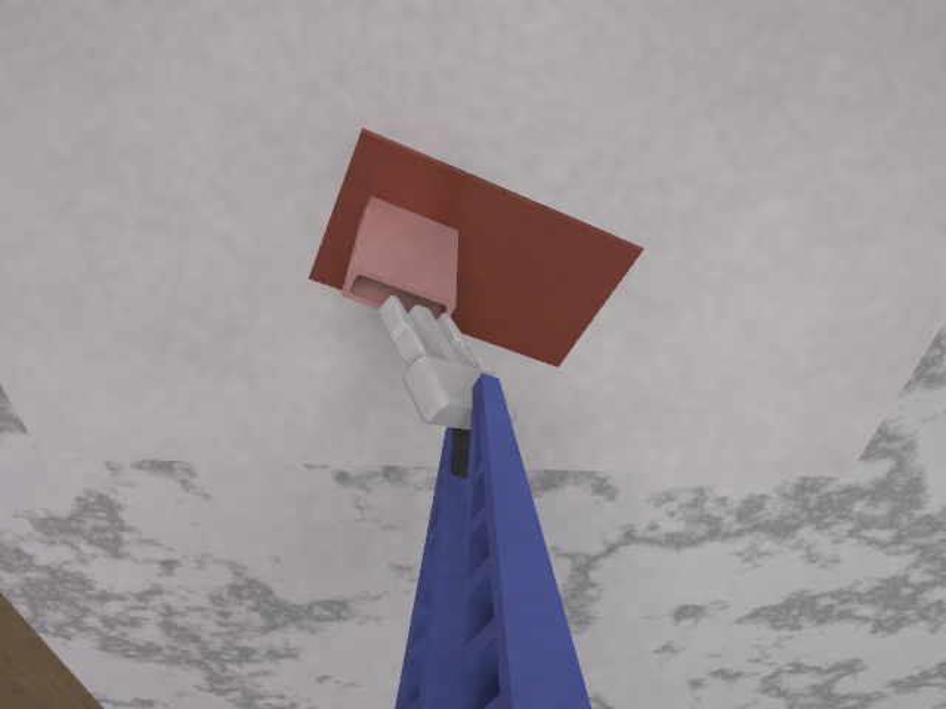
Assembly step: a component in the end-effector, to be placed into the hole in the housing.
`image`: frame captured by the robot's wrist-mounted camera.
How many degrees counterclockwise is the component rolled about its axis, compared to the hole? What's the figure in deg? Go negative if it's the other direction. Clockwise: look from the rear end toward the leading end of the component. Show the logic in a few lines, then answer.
Across its leading end, its midline runs from [408, 320] to [421, 305]
Matched to the hole, that would run from [411, 320] to [419, 304]
So it's rolled about 18° clockwise
Answer: -18
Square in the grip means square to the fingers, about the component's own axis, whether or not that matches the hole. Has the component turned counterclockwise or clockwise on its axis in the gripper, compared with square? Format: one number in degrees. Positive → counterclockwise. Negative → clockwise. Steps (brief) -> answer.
Across its leading end, its midline runs from [408, 320] to [421, 305]
Square in the fingers, that would run from [411, 320] to [419, 304]
So it's rolled about 18° clockwise
Answer: -18
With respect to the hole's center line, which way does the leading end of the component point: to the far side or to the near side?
near side
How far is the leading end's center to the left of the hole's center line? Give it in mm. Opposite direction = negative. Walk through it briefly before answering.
Leading end at [415, 312], hole at [399, 300]
Gap along the axis ≈ 5.4 mm
Pushed straight in, it lands at [416, 300]
Its miss has a component of 17.3 px right
Scale that way ≈ 3.89 px/mm
Offset = 17.3 / 3.89 = 4.4 mm
Answer: -4.4
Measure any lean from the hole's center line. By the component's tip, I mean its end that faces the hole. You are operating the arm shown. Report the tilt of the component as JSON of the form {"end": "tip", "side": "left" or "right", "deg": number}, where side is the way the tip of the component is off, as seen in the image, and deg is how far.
{"end": "tip", "side": "left", "deg": 28}
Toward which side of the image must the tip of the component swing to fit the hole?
Right
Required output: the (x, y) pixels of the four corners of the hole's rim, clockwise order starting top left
[357, 273], [448, 306], [438, 325], [348, 293]
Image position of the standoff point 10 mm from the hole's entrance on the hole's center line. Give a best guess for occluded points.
[395, 324]
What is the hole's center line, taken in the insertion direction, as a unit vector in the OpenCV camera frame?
[0.00, -0.65, 0.76]
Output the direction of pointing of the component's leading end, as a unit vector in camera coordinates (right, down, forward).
[-0.43, -0.73, 0.53]
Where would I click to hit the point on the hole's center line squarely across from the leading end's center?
[397, 312]
